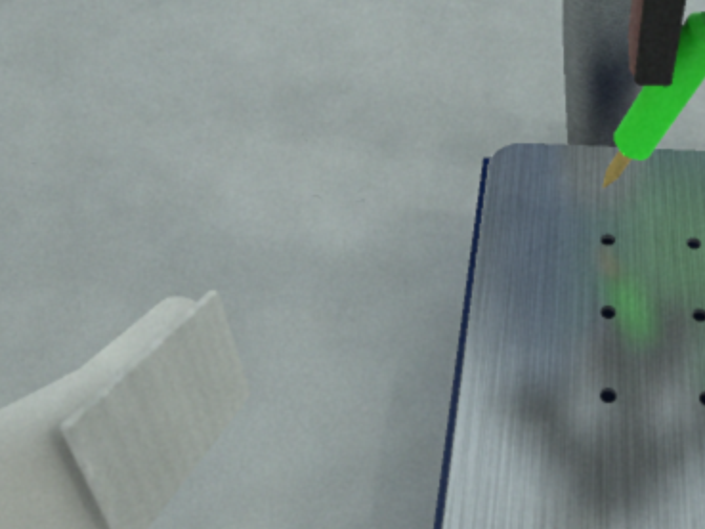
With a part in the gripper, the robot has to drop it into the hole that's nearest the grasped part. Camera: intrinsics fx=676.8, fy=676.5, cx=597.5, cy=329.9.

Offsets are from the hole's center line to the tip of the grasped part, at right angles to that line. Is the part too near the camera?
No
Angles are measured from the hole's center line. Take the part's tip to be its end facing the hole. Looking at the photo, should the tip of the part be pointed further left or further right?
It should be pointed further right.
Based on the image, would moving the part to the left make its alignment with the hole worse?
Yes
